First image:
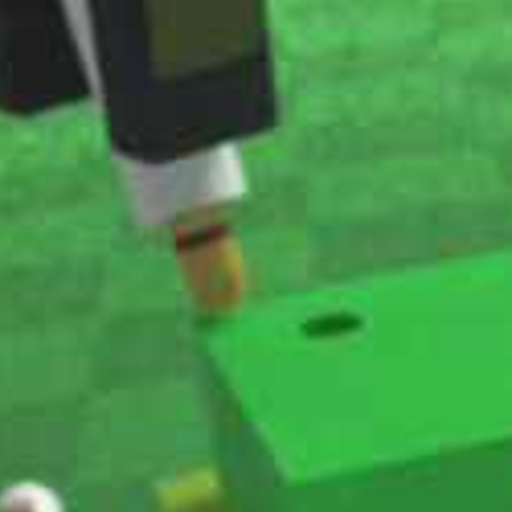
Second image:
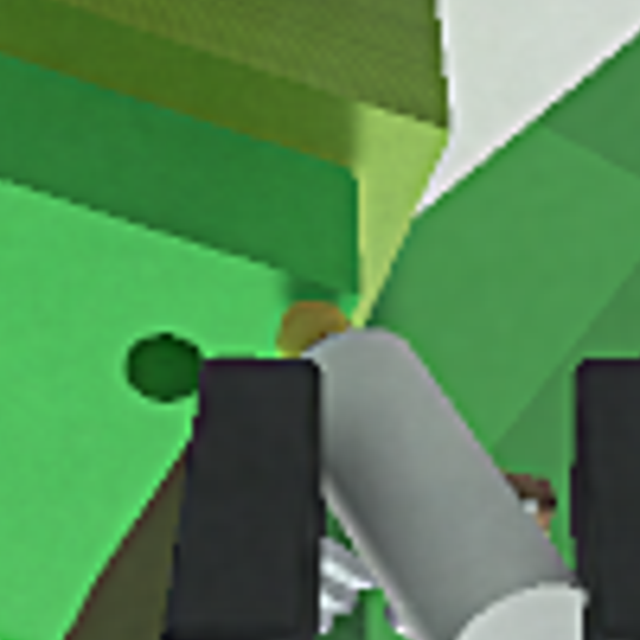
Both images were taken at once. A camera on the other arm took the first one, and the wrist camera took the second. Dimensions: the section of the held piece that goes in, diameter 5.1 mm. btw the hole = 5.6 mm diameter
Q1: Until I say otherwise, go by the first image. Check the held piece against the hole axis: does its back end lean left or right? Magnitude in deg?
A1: left, 9.5 degrees
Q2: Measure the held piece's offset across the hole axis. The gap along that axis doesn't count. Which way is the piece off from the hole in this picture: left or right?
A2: left
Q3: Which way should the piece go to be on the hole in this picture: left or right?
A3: right
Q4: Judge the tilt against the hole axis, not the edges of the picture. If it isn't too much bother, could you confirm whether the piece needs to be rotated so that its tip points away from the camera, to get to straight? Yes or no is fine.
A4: Yes
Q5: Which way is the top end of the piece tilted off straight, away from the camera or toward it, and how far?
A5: Away from the camera, 17.4 degrees
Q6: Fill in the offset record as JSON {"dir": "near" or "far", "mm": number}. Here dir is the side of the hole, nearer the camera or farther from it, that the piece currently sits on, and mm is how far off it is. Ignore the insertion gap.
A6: {"dir": "far", "mm": 5.8}
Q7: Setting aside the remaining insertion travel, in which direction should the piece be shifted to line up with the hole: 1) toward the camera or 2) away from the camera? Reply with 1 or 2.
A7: 1
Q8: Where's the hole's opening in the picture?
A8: (328, 325)
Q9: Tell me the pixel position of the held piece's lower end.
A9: (225, 310)
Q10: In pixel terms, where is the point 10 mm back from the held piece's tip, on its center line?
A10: (187, 193)
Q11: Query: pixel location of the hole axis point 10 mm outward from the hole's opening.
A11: (312, 205)
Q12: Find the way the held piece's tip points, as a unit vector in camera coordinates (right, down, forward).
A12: [0.31, 0.92, 0.22]
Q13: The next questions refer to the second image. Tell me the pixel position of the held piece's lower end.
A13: (303, 321)
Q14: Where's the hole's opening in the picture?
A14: (165, 368)
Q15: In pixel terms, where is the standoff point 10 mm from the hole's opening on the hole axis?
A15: (158, 458)
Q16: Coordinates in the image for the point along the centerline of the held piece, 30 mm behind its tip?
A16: (488, 599)
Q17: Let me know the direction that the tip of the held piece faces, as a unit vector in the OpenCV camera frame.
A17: [-0.39, -0.36, 0.85]
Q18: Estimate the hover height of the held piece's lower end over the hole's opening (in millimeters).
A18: 0.8 mm
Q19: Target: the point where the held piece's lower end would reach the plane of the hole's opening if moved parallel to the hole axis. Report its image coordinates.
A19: (303, 314)
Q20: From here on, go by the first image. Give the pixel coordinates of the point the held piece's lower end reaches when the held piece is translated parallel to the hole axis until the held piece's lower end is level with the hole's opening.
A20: (226, 319)
